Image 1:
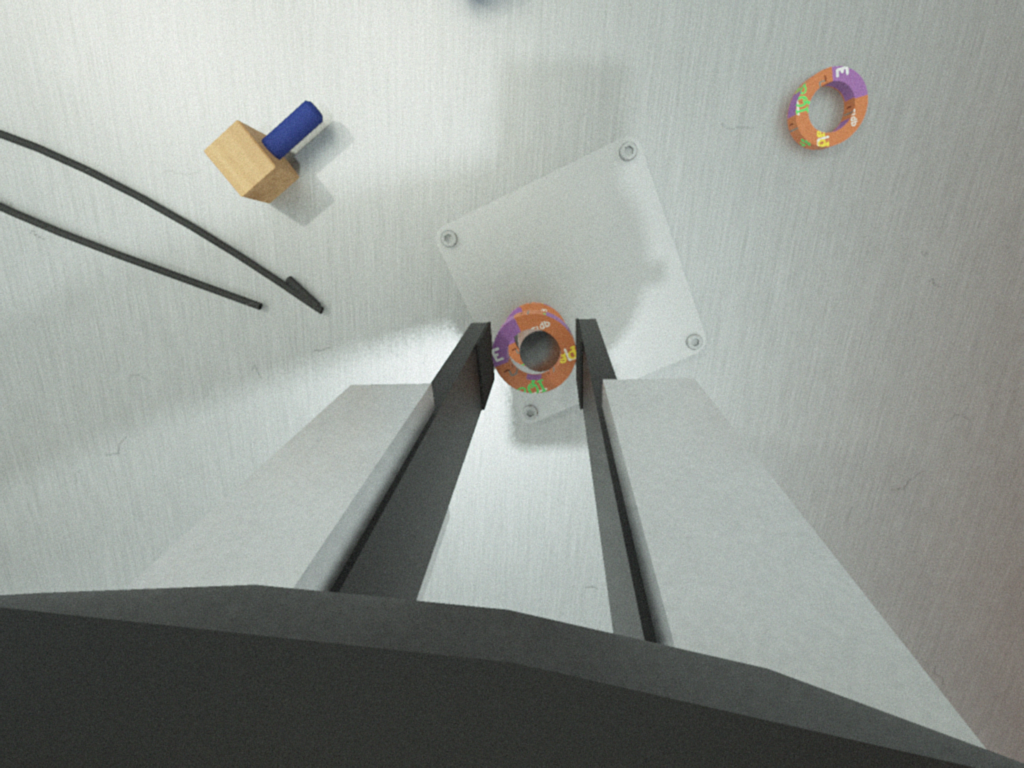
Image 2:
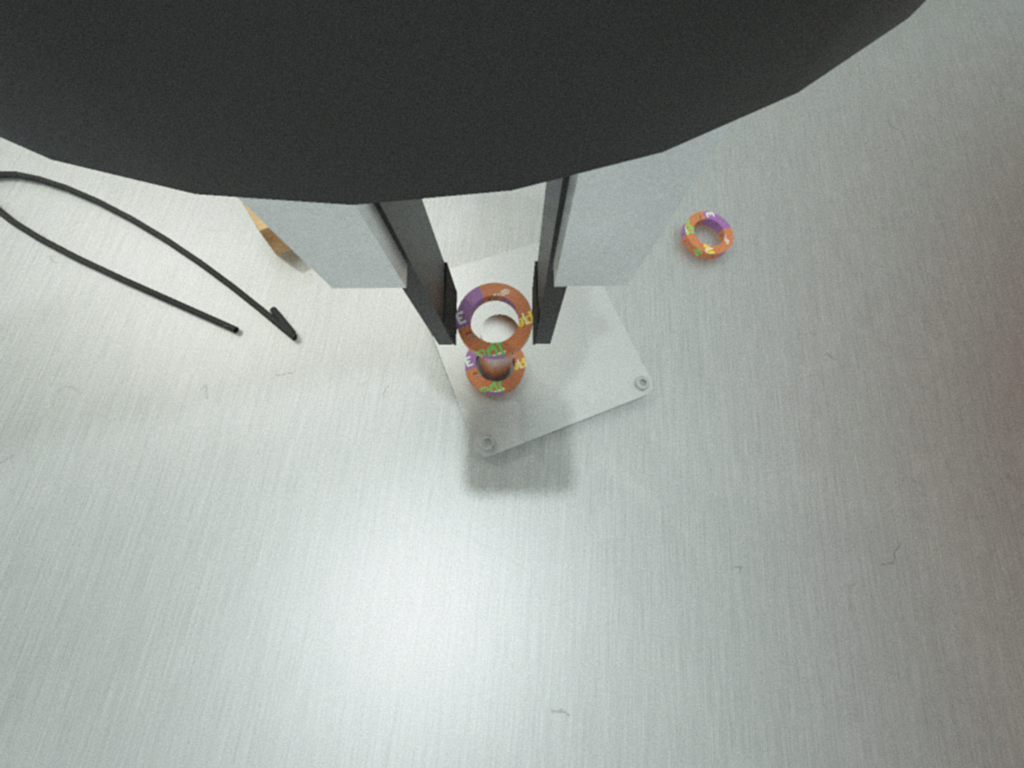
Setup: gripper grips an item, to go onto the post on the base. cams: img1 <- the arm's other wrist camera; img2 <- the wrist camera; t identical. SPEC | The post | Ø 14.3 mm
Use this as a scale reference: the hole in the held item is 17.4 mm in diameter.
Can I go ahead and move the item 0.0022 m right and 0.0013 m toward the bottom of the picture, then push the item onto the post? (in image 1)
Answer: Not yet. Tilt the item's rear end 5° right and 8° toward the top of the picture, pivoting on its leading end. Then make that move, and push it straight on.
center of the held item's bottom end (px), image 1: (534, 349)
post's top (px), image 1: (540, 351)
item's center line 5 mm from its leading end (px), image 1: (533, 354)
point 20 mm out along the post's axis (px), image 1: (544, 364)
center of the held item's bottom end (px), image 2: (495, 323)
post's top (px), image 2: (500, 331)
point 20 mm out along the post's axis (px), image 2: (504, 305)
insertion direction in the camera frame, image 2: [-0.09, 0.30, 0.95]
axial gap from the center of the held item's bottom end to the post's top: 0.0036 m
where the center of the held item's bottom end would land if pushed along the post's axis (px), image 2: (494, 327)
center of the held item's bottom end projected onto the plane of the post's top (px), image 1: (533, 347)
